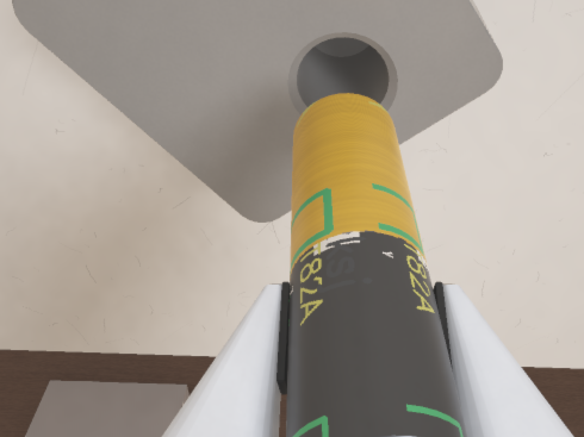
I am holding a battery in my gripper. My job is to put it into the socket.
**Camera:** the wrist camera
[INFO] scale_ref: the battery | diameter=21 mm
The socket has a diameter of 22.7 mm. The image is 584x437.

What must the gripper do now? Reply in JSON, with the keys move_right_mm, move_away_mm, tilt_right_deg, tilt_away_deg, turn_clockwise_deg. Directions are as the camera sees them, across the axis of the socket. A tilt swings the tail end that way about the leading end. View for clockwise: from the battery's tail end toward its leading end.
{"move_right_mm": -0.1, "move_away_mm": 1.8, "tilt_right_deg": -3, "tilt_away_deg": 0, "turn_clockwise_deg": 0}
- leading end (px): (344, 138)
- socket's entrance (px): (342, 85)
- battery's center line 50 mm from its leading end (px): (365, 337)
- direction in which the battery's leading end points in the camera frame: [-0.05, -0.66, 0.75]
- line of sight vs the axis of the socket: 27.7°
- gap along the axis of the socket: 26.0 mm
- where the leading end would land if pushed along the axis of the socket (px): (343, 79)
